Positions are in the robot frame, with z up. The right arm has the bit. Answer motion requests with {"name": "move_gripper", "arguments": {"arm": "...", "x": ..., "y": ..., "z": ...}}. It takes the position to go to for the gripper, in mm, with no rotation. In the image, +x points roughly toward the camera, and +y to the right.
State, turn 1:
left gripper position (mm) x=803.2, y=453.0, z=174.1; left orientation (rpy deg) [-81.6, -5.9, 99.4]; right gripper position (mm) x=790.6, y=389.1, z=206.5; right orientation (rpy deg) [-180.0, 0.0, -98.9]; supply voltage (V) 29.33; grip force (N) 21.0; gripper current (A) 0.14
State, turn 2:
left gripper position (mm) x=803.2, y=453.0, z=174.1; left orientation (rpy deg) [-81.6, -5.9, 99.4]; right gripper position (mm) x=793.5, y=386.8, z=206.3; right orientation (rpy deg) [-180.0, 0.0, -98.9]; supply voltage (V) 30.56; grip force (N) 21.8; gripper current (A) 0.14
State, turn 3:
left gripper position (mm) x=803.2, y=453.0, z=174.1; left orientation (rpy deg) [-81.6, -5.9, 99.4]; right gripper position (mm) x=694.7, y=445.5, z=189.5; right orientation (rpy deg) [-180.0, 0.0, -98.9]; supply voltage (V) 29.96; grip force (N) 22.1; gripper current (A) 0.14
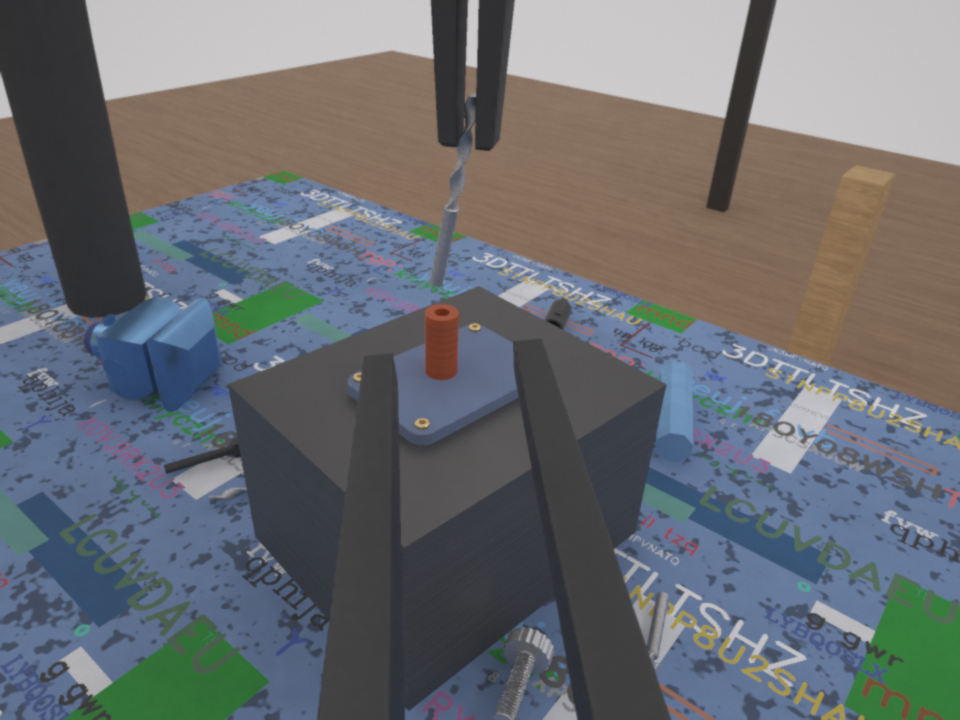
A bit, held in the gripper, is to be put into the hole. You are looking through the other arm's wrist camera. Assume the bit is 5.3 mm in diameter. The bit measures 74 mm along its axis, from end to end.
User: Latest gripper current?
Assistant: 0.14 A
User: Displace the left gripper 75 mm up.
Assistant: {"name": "move_gripper", "arguments": {"arm": "left", "x": 803.2, "y": 453.0, "z": 249.1}}
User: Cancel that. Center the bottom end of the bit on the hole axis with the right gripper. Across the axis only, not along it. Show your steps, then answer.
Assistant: Now at x=694.7, y=445.5, z=189.5
Move by x=-2.1, y=2.1, z=0.0
x: 694.7 - 2.1 = 692.6
y: 445.5 + 2.1 = 447.6
z: 189.5 + 0.0 = 189.5
Final answer: {"name": "move_gripper", "arguments": {"arm": "right", "x": 692.6, "y": 447.6, "z": 189.5}}
